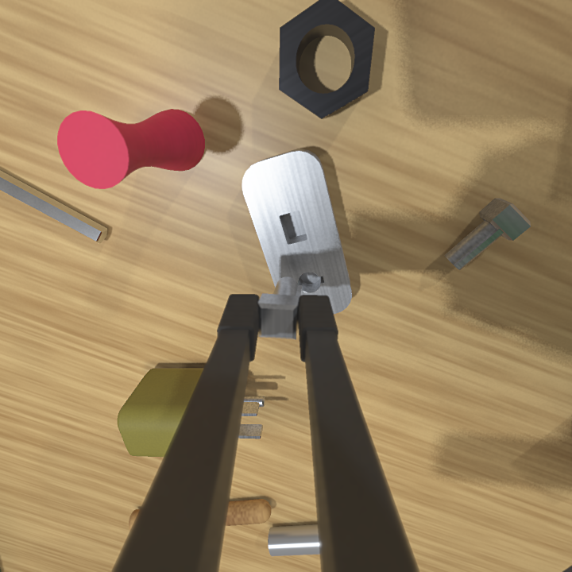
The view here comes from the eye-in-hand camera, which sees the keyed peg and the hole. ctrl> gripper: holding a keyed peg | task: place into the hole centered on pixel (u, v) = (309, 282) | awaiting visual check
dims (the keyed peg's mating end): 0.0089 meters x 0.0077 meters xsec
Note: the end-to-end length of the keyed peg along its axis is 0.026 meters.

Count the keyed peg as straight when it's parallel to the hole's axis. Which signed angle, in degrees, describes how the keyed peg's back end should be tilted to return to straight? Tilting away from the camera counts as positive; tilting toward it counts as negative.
+2°

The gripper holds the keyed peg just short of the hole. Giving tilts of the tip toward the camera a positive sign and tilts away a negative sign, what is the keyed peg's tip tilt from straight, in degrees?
-2°

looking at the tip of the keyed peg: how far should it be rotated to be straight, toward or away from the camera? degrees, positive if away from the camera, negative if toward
-2°

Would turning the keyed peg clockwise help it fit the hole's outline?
No.

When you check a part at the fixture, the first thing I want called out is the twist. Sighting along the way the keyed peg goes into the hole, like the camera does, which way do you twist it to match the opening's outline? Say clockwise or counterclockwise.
counterclockwise

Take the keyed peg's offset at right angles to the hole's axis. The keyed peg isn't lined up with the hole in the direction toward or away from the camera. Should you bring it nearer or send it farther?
Farther

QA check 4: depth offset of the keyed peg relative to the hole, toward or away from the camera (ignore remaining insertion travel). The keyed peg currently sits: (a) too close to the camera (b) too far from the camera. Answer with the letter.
a

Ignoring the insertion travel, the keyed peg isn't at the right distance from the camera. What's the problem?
It's too close to the camera.

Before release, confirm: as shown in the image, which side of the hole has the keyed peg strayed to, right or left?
Left

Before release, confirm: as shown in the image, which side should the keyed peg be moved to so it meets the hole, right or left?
Right
